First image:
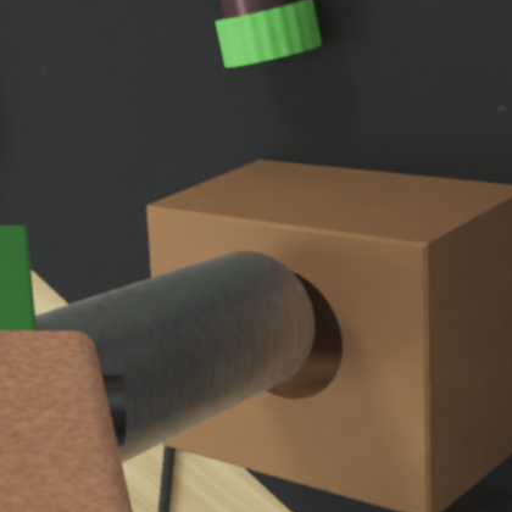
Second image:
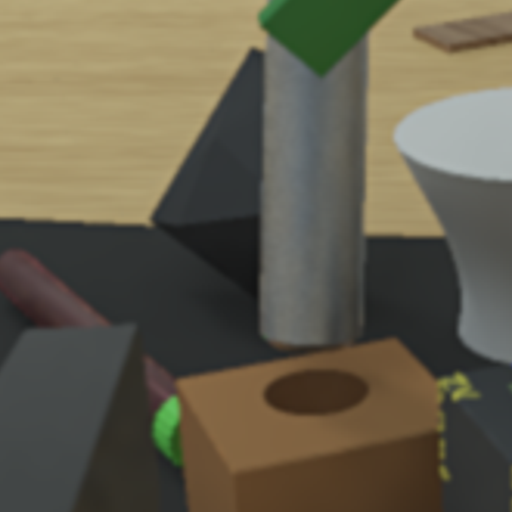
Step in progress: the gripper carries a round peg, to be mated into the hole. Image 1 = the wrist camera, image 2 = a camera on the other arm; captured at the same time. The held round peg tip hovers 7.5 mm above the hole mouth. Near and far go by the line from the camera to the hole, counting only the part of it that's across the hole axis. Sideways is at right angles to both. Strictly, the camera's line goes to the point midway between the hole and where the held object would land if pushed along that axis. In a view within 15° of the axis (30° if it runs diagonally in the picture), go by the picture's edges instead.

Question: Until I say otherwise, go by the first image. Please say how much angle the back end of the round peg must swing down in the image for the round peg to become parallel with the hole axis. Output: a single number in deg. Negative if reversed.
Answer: 3

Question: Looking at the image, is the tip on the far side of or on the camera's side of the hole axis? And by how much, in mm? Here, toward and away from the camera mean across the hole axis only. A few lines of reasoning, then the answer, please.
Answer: The first image: tip at x=255, y=316, hole at x=280, y=333
The second image: tip at x=311, y=342, hole at x=316, y=391
Let g be the gap along the axis, d the offset away from the first image's camera, and s the offset downward in the first image
s ≈ -3.5 mm
In the first image it looks 1.6 mm out along the axis: 0.62 g + 0.78 d + 0.01 s = 1.6
In the second image it looks 9.0 mm out along the axis: 0.9 g - 0.34 d - 0.28 s = 9.0
Solving: g = 7.5 mm, d = -3.8 mm
So: camera's side, 3.8 mm

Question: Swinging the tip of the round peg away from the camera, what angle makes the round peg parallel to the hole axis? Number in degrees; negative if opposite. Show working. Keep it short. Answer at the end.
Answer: Tip at x=255, y=316
30 mm back along its center line: x=140, y=364
If it were straight, that would be at x=113, y=392
The difference has a component of 33.3 px towards the camera
At about 6.08 px/mm, that's 33.3 / 6.08 = 5.5 mm
Its back end leans asin(5.5 / 30) = 11° that way, so its tip points away from the camera
So: -11

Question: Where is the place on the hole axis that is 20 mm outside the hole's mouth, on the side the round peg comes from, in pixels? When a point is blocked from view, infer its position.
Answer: x=194, y=381

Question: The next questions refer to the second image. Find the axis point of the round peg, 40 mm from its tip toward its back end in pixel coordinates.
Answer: x=315, y=123

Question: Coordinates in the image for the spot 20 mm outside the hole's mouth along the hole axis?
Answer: x=309, y=290

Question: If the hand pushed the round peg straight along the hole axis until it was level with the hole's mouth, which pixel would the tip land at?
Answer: x=313, y=379

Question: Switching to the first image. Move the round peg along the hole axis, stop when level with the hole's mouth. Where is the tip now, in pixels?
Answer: x=286, y=300
